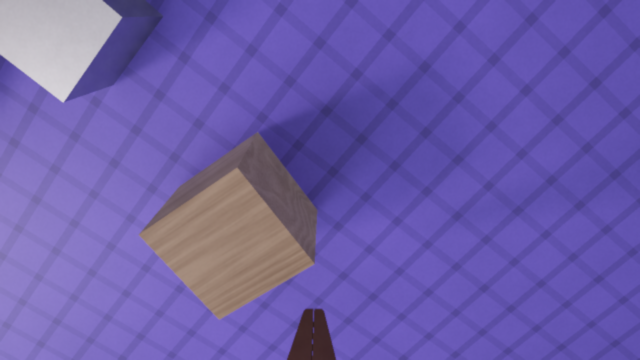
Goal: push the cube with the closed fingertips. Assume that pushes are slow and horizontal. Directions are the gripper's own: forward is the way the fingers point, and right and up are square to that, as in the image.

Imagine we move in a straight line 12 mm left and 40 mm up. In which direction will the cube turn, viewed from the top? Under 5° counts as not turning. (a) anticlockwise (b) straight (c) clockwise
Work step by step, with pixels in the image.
The push goes from [314, 312] to [273, 199].
In the image, it goes mostly up.
The center of mass is at [239, 220]. Projected to the push's height, it's at [231, 240].
The push's line passes right of the center of mass.
Pushing up, right of the center of mass, turns it counterclockwise.
Answer: a

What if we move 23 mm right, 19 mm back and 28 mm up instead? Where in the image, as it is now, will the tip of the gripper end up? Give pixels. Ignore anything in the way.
[404, 276]

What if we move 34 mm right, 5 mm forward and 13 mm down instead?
[413, 338]

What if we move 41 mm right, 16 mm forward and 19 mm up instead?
[436, 239]
